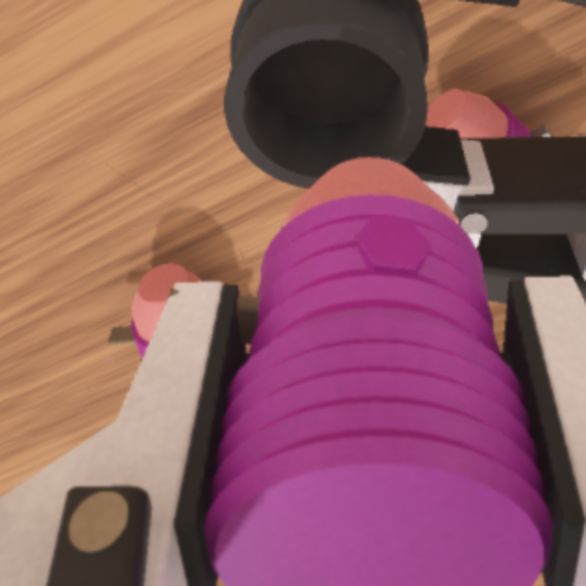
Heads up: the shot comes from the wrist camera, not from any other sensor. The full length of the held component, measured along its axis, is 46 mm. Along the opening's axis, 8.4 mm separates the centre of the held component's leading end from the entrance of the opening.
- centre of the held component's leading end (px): (369, 203)
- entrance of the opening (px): (325, 112)
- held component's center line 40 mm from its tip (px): (377, 490)
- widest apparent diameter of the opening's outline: 167 px
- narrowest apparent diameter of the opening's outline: 138 px
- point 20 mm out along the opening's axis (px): (319, 205)
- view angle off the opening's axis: 35 degrees
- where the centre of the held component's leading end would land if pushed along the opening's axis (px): (368, 165)
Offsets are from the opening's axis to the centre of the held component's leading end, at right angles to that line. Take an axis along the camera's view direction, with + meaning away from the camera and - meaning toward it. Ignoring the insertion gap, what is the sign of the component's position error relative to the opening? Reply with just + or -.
+
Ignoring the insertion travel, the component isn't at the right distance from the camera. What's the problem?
It's too far from the camera.
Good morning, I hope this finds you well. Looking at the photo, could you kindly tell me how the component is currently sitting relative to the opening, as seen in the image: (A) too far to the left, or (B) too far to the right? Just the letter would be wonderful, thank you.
B
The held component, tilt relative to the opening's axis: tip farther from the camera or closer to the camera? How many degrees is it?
0 degrees
